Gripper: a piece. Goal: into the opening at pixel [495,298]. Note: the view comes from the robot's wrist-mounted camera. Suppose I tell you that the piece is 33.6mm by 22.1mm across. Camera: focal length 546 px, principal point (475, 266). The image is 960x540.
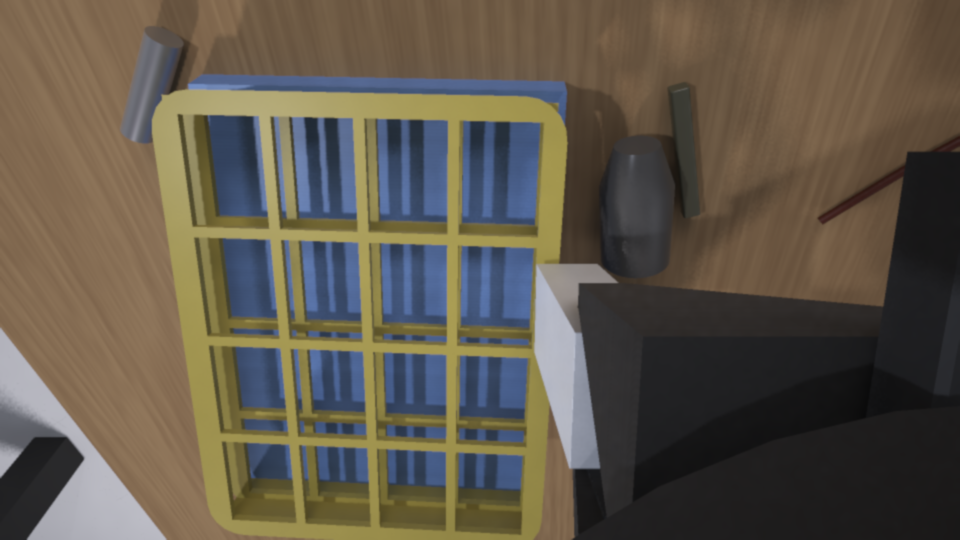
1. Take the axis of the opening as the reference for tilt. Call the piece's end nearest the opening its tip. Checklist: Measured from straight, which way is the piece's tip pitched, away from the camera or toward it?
The tip is pitched 5° away from the camera.
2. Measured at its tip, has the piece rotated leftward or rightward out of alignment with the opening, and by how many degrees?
Leftward, 3°
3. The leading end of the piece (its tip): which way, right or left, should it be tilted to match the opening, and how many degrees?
Right, 3°
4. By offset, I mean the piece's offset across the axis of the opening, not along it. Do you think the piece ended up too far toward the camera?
No
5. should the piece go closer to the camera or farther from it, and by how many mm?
closer to the camera, 5 mm
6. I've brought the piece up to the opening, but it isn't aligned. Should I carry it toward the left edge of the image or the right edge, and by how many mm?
The left edge, 25 mm
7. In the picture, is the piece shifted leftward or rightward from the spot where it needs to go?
It's shifted rightward.
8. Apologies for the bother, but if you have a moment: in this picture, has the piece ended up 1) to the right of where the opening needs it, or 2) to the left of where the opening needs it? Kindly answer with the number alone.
1
